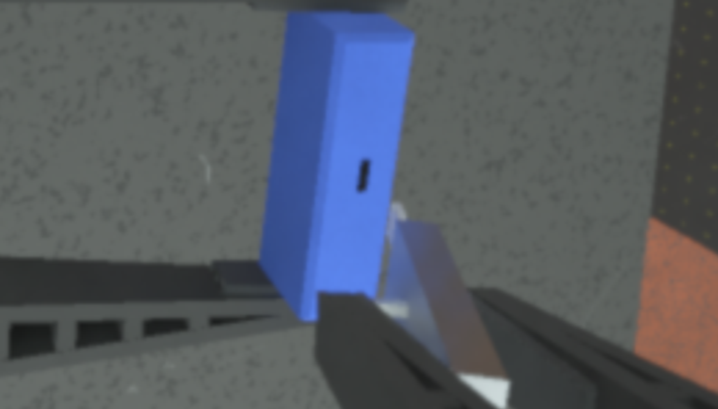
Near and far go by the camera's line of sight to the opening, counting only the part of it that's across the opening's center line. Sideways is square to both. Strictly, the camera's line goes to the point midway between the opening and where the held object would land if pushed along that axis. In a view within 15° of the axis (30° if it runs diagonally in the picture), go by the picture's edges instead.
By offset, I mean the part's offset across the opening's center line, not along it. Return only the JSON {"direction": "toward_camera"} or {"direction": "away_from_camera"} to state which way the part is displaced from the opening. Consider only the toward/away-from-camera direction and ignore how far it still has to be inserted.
{"direction": "away_from_camera"}

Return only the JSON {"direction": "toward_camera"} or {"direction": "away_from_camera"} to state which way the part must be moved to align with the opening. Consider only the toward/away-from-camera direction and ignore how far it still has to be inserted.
{"direction": "toward_camera"}

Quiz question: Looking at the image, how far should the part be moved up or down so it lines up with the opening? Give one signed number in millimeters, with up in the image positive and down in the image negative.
+1.3 mm

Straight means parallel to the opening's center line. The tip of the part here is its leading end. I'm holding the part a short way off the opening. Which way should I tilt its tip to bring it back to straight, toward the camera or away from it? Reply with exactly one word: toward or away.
toward
